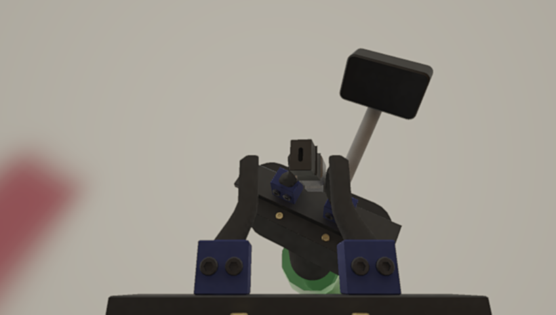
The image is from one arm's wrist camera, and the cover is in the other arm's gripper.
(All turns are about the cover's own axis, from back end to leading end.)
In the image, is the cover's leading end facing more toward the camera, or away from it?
Toward
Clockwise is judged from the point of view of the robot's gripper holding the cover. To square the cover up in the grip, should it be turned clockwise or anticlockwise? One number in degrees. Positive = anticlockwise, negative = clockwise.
22.7
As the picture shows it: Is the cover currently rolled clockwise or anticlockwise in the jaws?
Anticlockwise
